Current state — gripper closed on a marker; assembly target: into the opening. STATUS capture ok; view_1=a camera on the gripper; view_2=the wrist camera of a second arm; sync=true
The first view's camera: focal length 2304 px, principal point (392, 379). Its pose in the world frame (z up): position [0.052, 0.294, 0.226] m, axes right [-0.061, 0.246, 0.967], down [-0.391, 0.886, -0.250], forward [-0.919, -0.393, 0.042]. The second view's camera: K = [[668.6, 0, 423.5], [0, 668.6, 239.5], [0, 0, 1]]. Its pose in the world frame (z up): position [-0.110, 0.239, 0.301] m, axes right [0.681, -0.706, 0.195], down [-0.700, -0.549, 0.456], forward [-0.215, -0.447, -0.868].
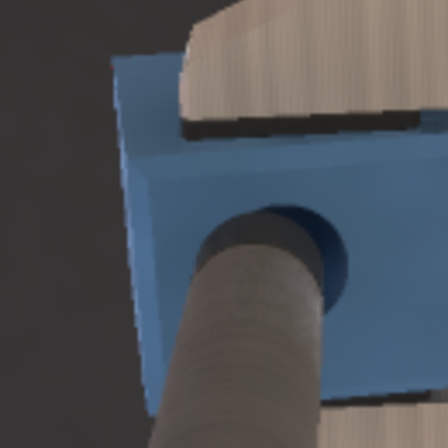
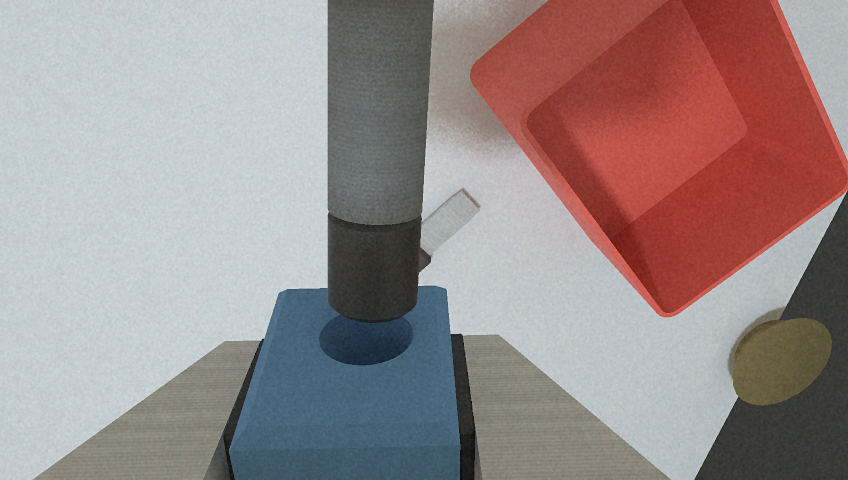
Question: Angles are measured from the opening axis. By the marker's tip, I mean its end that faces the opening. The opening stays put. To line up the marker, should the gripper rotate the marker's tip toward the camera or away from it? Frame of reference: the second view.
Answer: Rotate the tip 6° away from the camera.

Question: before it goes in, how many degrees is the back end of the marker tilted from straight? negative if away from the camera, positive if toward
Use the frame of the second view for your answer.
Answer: -6°

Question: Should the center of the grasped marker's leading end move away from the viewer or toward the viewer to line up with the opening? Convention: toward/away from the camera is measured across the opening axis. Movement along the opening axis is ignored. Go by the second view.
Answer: Toward
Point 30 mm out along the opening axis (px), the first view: (318, 379)
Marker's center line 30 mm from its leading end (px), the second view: (378, 78)
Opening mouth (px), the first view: (282, 268)
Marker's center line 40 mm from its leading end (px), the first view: (241, 400)

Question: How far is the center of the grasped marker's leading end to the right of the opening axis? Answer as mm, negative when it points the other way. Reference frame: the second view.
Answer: 1.1

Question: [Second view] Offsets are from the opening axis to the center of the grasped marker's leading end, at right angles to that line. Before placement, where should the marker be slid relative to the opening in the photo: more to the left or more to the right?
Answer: It should be slid more to the left.

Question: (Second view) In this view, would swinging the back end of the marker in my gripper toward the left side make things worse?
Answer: No

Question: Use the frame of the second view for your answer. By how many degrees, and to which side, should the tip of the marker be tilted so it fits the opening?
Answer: 5° to the right
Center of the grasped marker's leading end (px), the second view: (372, 305)
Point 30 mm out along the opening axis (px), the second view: (350, 119)
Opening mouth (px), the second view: (366, 335)
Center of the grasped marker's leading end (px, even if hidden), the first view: (259, 272)
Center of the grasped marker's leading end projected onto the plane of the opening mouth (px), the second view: (373, 324)
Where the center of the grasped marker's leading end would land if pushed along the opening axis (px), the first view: (256, 261)

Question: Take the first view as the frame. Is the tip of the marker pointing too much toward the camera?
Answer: No
